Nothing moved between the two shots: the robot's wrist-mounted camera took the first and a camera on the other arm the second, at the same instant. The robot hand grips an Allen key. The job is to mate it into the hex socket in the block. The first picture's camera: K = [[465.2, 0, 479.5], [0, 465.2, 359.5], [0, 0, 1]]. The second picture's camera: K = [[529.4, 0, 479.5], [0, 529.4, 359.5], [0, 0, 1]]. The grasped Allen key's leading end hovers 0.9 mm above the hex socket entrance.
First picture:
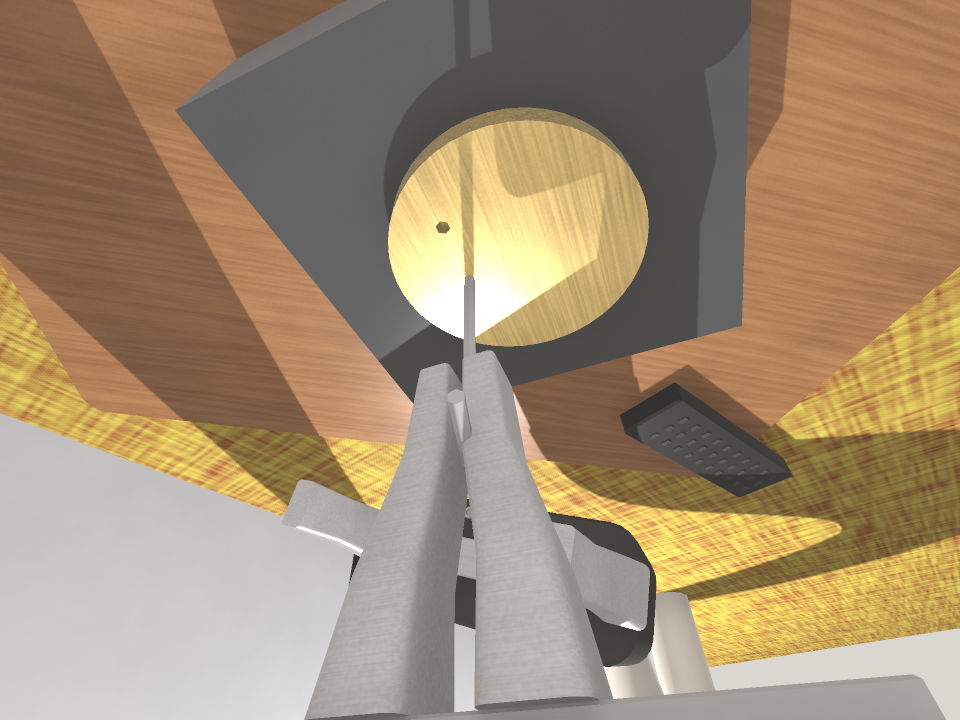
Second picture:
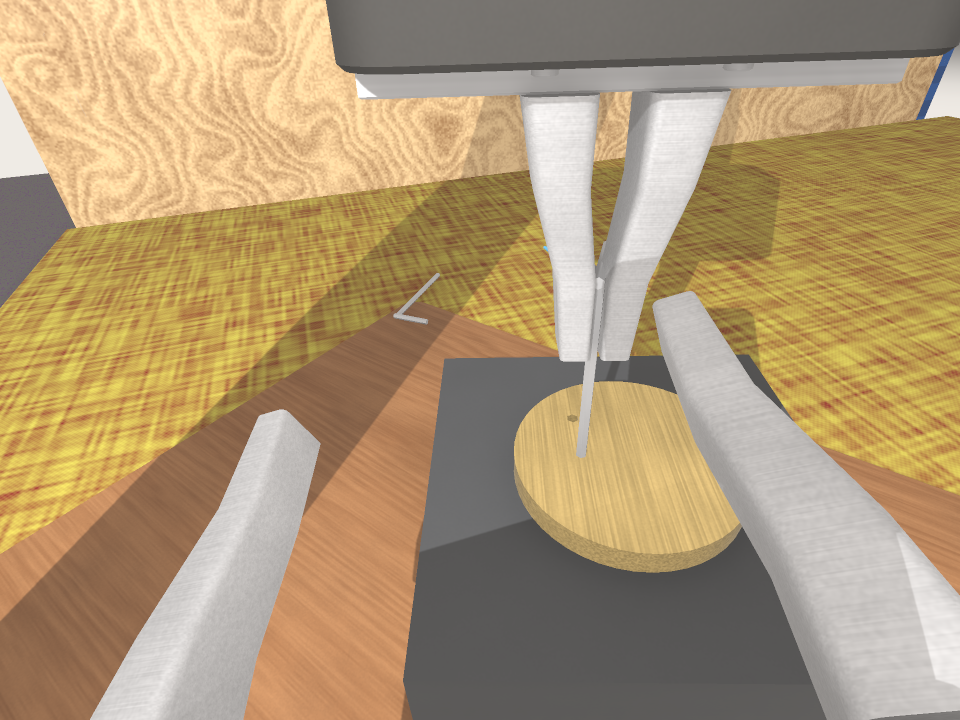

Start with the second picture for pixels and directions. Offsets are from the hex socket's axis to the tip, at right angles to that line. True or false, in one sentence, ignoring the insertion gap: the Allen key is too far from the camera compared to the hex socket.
False, it is not too far from the camera.
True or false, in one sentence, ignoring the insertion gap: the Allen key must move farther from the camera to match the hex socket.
True, it must move farther from the camera.
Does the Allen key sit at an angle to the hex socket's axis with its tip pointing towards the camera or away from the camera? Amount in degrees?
0°
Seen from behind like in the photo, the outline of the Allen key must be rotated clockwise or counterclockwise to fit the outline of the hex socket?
counterclockwise
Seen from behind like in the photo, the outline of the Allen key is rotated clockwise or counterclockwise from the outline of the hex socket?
clockwise
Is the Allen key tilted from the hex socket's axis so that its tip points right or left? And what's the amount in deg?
0°
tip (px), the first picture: (469, 278)
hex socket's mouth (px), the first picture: (442, 227)
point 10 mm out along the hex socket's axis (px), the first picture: (441, 247)
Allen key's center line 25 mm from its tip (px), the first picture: (469, 336)
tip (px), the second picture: (581, 454)
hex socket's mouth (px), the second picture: (572, 418)
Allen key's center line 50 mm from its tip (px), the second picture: (594, 324)
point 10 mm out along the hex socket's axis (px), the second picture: (574, 396)
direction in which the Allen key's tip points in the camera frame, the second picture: [0.04, 0.81, 0.59]
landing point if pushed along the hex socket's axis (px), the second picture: (580, 456)
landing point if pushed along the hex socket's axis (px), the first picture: (469, 277)
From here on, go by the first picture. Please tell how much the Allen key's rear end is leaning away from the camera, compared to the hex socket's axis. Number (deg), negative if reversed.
0
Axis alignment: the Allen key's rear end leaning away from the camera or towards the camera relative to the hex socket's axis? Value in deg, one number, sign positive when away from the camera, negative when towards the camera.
0
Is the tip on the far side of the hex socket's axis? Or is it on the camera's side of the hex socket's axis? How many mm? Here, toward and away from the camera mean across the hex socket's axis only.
far side, 16.6 mm
